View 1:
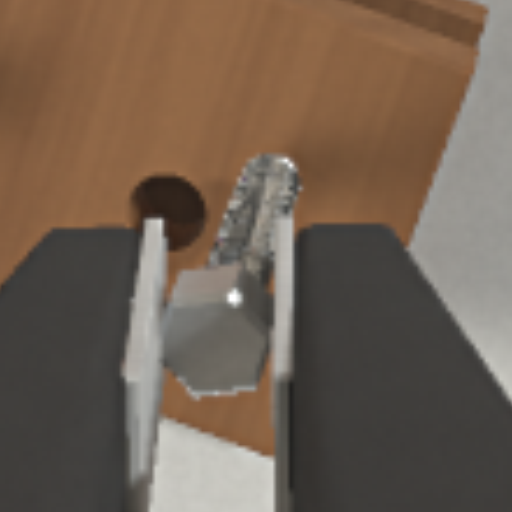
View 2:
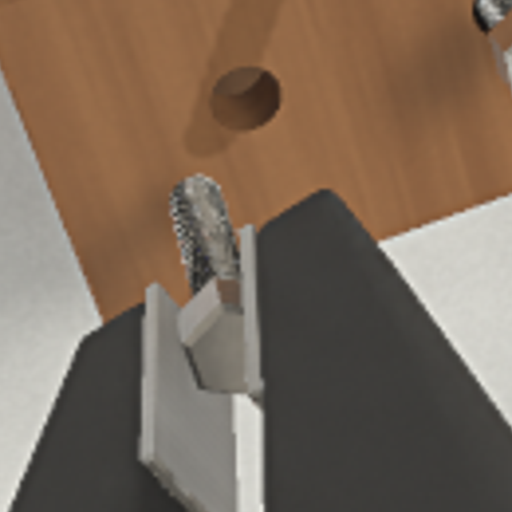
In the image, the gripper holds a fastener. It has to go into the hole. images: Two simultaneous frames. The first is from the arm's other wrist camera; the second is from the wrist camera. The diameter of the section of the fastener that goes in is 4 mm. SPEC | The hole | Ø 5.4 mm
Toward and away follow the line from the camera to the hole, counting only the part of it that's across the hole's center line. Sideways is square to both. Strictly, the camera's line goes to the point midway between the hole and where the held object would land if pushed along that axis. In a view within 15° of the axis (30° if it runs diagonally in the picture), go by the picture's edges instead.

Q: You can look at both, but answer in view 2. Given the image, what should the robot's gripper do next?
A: Swing the fastener's rear end 6.9° to the far side, pivoting on its tip. Move the fastener 6 mm right and 5 mm to the near side. Then guide it straight in.
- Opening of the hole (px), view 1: [166, 212]
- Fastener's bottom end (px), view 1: [271, 180]
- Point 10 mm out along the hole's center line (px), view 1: [135, 262]
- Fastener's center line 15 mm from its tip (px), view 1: [234, 285]
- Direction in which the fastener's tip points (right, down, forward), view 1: [0.14, -0.31, 0.94]
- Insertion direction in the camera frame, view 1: [0.14, -0.19, 0.97]
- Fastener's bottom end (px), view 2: [195, 198]
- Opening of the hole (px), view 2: [246, 99]
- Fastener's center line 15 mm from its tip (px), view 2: [222, 296]
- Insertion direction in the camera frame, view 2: [-0.19, -0.45, 0.87]
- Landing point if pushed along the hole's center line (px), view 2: [190, 185]
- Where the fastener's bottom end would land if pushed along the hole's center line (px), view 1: [275, 171]
